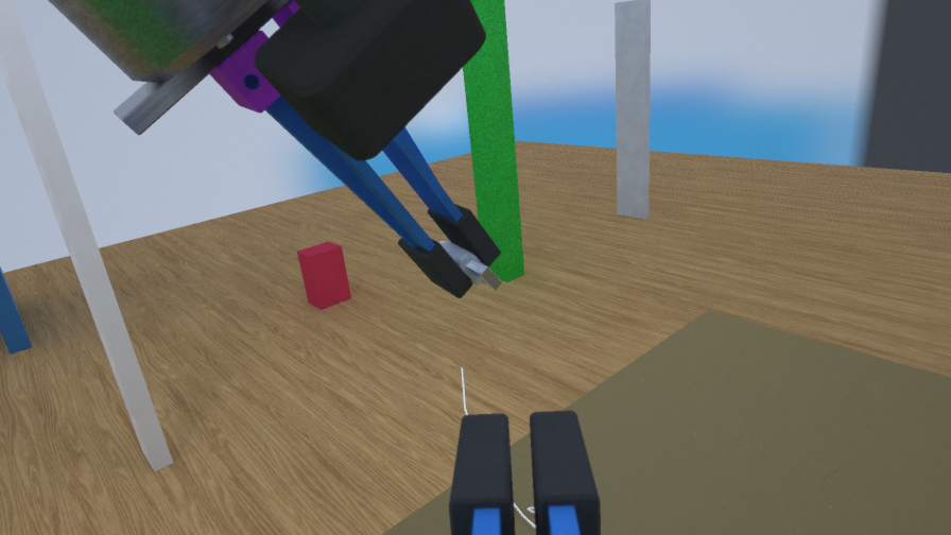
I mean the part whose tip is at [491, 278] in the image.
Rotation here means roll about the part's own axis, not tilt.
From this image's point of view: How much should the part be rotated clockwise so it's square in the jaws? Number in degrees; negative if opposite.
4.2
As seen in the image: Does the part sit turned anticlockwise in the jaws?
yes
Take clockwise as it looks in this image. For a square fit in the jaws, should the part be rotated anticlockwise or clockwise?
clockwise
